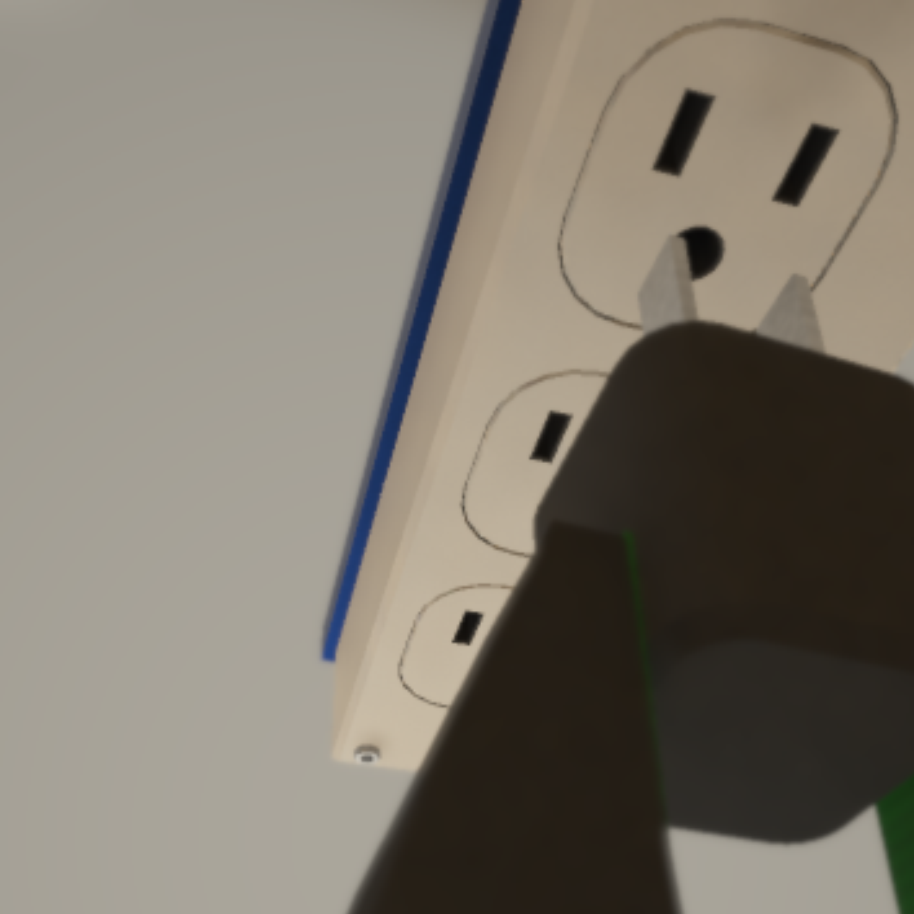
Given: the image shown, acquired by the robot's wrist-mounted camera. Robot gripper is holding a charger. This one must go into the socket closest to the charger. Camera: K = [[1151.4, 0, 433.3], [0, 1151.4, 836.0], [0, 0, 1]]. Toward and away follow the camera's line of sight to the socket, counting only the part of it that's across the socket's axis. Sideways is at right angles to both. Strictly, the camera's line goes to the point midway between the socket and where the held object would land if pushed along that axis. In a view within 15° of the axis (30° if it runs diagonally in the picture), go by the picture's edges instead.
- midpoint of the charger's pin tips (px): x=694, y=328
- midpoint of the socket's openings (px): x=719, y=200
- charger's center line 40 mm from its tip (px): x=751, y=661
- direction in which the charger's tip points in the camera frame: [-0.01, -0.88, 0.48]
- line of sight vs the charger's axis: 39°
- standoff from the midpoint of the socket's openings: 13 mm
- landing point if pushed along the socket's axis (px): x=679, y=245
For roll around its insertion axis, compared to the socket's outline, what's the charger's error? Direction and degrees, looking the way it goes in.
Clockwise 4°
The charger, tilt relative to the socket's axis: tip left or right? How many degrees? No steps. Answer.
0°
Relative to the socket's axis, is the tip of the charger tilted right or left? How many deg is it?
0°
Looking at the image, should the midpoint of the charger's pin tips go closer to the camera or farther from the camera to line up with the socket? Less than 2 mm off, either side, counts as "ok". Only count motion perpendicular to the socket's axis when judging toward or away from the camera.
closer
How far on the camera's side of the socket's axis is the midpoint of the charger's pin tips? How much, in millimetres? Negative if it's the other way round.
-3
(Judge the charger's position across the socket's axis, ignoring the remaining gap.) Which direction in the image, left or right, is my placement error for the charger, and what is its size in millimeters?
Left, 5 mm
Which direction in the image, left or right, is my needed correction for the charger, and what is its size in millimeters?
Right, 5 mm
